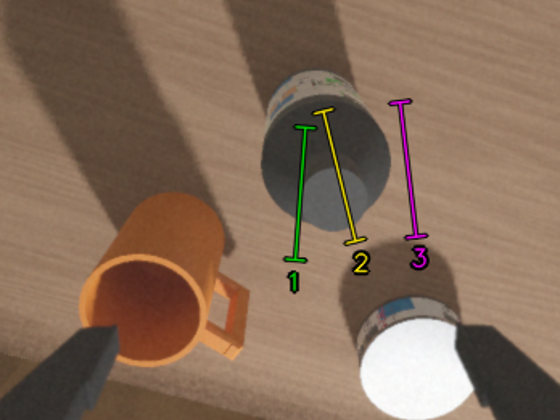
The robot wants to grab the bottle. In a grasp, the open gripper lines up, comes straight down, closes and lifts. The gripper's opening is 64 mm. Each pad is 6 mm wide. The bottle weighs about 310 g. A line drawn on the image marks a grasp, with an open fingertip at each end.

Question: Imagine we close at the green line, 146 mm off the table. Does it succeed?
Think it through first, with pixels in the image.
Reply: Open fingertips: [295, 259] and [305, 127]
Way in: clear.
The fingers overlap it by 24 mm from their tips.
They only catch its edge, so the first finger pushes it aside.
Answer: No
